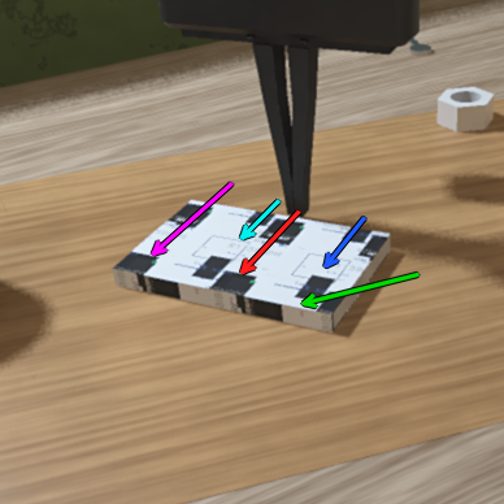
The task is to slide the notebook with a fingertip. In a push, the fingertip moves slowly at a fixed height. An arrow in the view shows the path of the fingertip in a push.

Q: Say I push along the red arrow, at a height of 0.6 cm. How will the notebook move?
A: It slides along with almost no turn.
